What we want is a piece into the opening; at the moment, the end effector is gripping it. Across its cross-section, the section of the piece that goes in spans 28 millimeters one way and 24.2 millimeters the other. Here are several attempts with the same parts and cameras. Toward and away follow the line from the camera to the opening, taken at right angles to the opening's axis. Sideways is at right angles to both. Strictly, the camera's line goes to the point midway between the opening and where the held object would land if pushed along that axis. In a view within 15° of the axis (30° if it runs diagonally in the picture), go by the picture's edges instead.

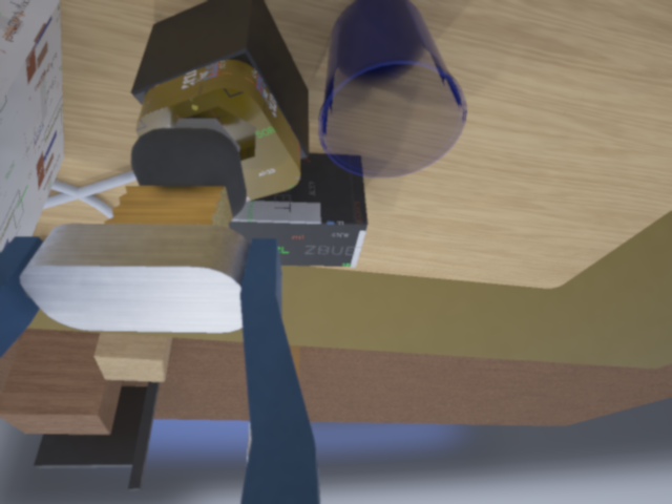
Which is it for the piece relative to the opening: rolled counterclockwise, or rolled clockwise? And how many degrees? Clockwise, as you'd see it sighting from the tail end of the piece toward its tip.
clockwise, 19°

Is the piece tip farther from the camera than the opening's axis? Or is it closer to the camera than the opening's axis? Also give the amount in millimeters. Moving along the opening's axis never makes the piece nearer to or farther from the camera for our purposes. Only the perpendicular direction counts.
farther, 2 mm

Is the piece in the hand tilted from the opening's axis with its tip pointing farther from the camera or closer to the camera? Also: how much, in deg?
farther, 9°

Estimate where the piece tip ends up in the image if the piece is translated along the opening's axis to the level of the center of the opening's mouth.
(206, 140)

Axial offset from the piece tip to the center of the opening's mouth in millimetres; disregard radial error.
3 mm

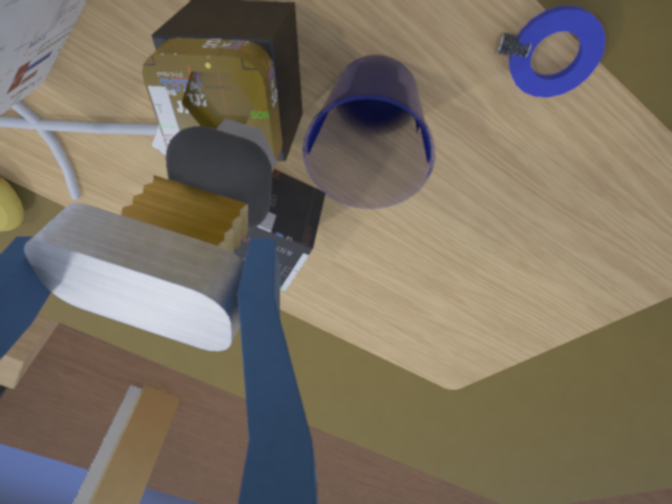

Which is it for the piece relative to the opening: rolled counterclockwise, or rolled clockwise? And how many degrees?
clockwise, 10°

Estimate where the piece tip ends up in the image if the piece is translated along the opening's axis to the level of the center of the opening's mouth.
(258, 120)

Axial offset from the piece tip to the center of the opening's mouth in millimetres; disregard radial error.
23 mm

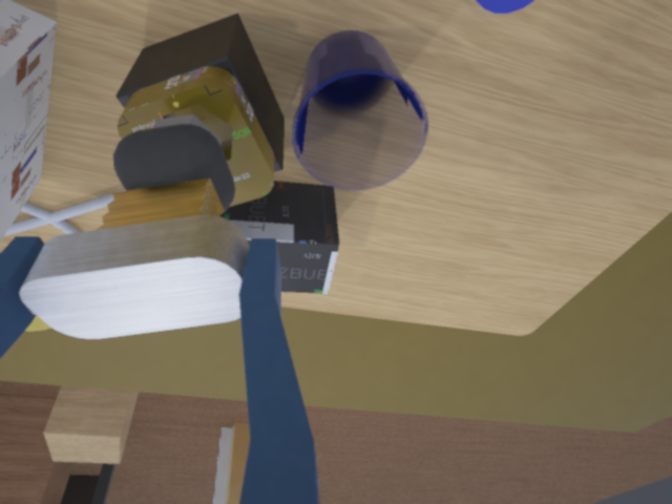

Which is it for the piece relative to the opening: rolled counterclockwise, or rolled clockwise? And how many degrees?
clockwise, 10°

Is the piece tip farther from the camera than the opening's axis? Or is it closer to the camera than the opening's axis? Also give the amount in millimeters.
closer, 4 mm

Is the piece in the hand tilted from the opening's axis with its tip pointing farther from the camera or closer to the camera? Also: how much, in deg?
0°

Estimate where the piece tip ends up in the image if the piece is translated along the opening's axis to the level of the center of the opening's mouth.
(191, 128)

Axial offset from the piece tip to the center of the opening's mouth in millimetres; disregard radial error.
11 mm

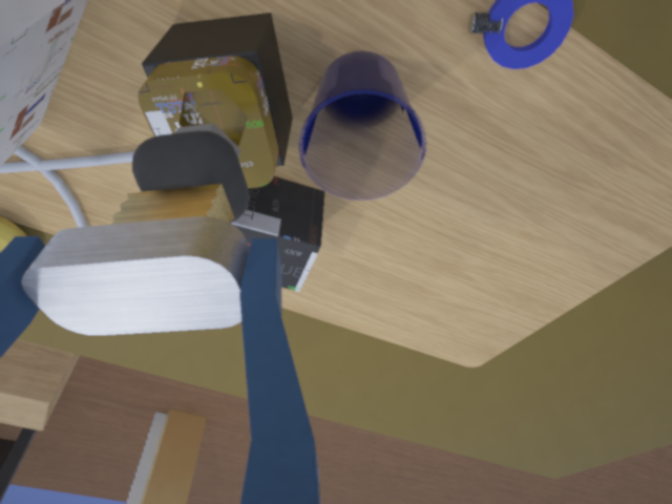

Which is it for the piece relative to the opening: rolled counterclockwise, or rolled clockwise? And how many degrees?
counterclockwise, 1°

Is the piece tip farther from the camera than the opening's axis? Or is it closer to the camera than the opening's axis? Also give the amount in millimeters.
closer, 2 mm

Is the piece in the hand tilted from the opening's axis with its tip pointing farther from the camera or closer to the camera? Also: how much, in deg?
farther, 2°

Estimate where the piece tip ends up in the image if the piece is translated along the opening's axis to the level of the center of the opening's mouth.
(220, 119)

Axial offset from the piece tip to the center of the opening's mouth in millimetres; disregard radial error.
25 mm

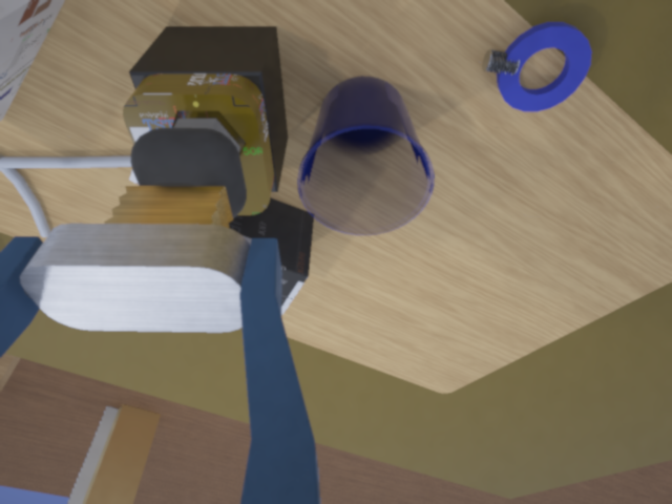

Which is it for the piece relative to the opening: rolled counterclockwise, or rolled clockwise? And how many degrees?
0°

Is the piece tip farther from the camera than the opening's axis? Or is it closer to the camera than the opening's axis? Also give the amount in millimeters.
0 mm

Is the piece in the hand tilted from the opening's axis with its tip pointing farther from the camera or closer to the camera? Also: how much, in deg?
0°

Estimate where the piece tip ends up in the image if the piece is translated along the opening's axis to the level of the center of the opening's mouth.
(206, 143)

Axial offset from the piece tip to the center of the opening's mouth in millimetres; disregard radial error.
2 mm

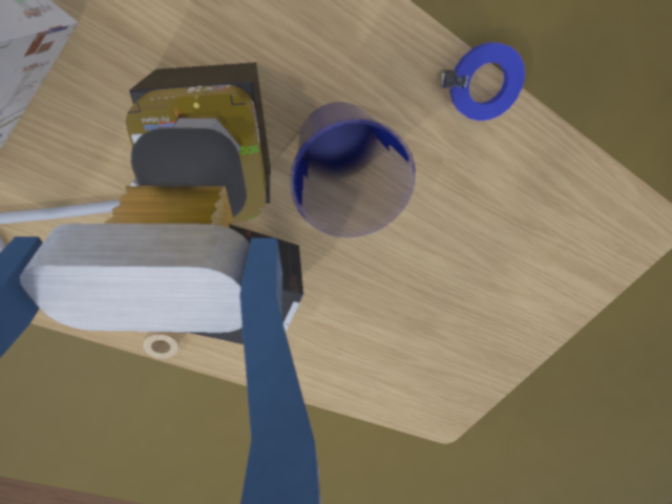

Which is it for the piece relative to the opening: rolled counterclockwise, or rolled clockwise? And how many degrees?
clockwise, 1°

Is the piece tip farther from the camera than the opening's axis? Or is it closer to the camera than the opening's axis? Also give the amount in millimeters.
closer, 5 mm

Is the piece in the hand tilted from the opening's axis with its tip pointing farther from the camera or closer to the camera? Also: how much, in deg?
closer, 16°

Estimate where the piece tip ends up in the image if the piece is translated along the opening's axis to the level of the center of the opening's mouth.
(209, 135)

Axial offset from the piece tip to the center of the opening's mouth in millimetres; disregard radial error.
13 mm

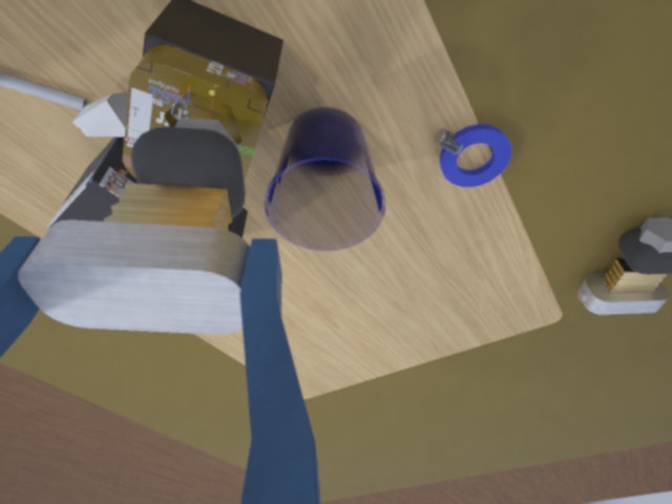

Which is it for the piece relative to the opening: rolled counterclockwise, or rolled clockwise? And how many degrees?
counterclockwise, 20°

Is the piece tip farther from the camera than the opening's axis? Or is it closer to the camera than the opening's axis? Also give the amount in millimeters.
0 mm

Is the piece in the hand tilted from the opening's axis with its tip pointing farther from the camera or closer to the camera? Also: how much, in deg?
closer, 1°

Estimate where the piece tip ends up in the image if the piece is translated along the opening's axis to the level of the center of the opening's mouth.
(210, 131)

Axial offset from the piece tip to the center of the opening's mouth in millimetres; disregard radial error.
10 mm

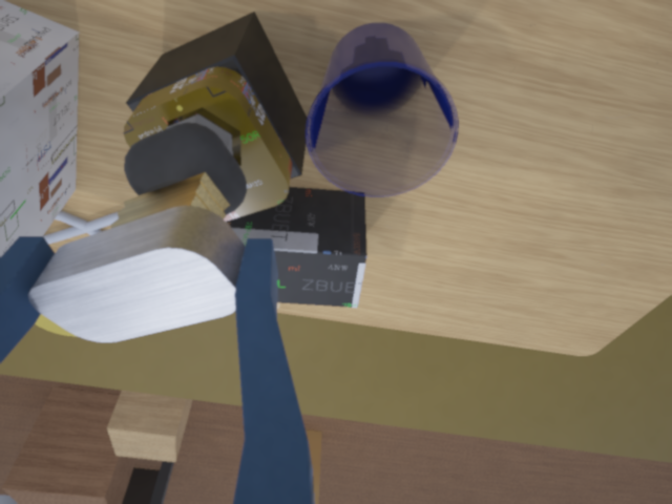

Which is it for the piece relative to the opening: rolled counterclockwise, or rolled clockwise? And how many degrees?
0°

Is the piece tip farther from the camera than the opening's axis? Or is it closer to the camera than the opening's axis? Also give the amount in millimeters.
farther, 1 mm

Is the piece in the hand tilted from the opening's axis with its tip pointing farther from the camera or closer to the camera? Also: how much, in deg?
0°

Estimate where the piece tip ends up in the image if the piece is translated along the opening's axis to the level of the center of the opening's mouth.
(202, 144)

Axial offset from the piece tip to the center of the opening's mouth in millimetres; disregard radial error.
1 mm
